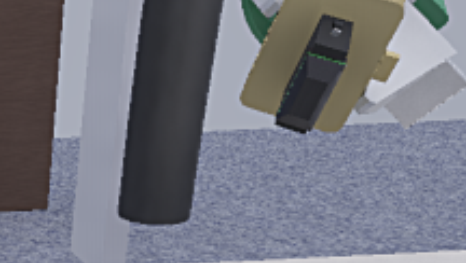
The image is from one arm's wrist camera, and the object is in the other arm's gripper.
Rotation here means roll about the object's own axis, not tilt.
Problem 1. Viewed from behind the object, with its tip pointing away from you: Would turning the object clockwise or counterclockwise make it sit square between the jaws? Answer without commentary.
Counterclockwise
